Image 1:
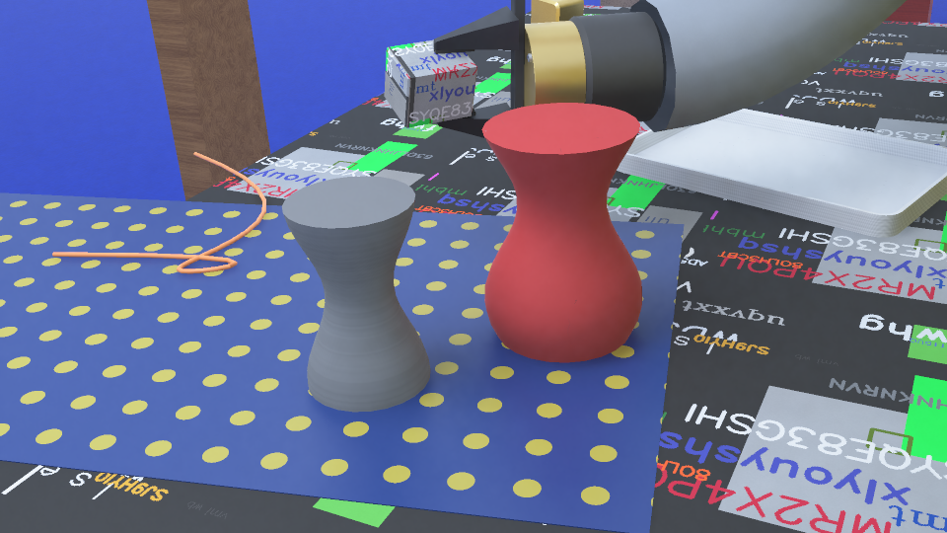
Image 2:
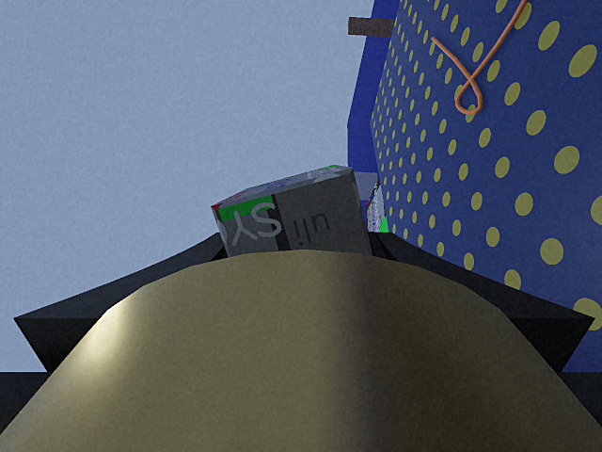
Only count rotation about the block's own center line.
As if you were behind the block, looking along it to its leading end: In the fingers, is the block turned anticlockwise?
yes
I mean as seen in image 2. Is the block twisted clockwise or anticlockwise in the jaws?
anticlockwise
